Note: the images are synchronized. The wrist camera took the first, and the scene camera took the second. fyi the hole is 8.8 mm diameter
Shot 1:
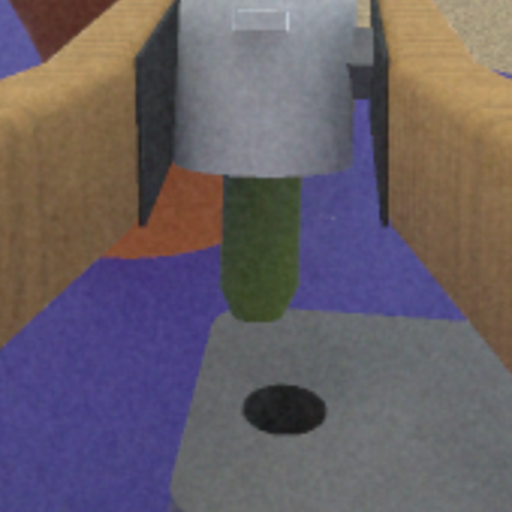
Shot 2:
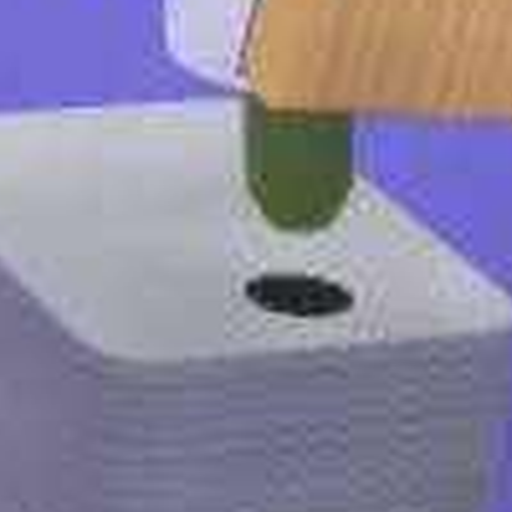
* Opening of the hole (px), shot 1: [284, 409]
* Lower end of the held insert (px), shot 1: [258, 314]
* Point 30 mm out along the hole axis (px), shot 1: [304, 120]
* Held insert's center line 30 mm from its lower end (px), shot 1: [268, 26]
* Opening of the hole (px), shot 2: [298, 295]
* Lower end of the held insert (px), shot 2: [301, 216]
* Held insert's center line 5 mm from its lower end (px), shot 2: [299, 159]
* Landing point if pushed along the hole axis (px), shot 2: [288, 315]
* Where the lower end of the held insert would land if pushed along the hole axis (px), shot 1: [252, 391]
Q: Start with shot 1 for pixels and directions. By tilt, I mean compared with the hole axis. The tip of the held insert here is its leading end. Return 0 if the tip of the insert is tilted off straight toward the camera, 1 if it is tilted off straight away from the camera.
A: 0
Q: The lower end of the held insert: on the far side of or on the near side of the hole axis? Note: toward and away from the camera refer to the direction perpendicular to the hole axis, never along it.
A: Far side
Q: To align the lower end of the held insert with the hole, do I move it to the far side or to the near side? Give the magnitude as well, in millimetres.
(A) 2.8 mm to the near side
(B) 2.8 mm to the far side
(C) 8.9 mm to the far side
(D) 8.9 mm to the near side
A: A
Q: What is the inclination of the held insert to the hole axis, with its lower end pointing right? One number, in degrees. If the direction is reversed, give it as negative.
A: 2
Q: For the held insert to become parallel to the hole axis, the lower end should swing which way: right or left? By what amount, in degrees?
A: Left, 2°
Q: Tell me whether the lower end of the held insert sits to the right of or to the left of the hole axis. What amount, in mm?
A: Left, 3.4 mm
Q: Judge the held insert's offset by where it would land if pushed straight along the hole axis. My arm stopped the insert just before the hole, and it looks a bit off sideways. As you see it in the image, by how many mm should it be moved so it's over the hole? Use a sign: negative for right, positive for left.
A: -3.4 mm
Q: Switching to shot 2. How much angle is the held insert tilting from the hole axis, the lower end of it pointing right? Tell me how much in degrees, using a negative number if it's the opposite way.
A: 8
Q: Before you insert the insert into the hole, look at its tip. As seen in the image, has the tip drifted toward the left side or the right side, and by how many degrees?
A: The right side, 8 degrees
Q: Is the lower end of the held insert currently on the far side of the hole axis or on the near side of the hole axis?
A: Near side
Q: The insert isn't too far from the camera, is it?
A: No, it isn't.
